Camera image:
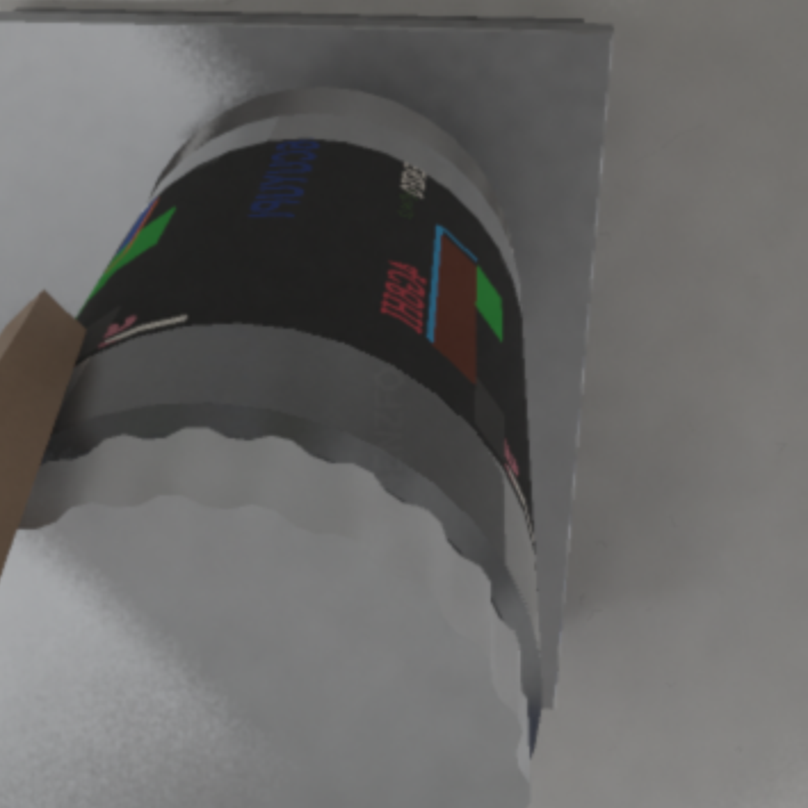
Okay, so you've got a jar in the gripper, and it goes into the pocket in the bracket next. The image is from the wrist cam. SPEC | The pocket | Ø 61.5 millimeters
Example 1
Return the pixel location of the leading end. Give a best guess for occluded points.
(319, 304)
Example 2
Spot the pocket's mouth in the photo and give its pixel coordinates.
(322, 274)
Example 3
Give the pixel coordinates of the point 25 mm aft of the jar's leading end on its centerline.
(301, 374)
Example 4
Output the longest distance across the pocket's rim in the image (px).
378
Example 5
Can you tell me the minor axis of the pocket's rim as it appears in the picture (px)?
352
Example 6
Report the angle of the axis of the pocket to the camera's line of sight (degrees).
21
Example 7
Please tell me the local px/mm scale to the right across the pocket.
6.2
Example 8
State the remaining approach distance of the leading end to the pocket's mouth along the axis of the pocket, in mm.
17.1 mm
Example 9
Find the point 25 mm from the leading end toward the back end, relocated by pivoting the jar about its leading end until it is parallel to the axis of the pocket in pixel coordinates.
(299, 371)
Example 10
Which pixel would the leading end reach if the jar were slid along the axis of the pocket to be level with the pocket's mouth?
(330, 266)
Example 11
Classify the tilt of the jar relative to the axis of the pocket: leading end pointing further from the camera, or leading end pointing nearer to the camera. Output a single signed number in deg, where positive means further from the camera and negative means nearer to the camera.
-1
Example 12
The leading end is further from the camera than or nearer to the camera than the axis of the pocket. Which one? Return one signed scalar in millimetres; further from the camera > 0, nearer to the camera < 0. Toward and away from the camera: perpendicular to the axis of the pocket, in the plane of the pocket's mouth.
-1.8
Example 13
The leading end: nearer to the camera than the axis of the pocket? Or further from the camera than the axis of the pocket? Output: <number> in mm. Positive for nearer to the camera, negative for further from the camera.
1.8
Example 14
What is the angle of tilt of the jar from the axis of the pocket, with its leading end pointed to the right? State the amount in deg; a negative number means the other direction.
-1
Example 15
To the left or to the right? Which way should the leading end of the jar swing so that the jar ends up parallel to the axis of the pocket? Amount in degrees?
1° right
